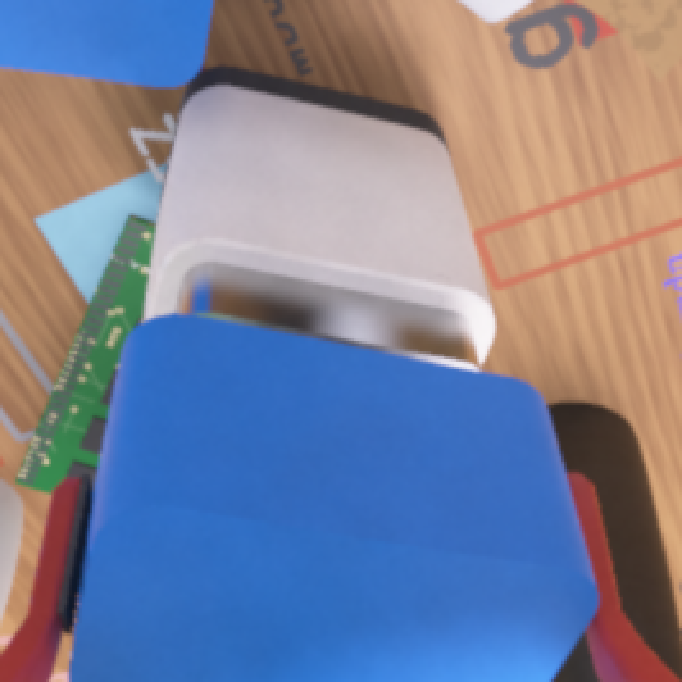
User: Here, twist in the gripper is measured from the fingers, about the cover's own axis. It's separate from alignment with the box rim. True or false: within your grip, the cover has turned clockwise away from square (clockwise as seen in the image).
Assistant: True

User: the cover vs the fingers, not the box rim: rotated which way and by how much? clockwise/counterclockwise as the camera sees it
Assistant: clockwise, 16°

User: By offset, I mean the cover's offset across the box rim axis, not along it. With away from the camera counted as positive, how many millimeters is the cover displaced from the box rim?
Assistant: -17.0 mm
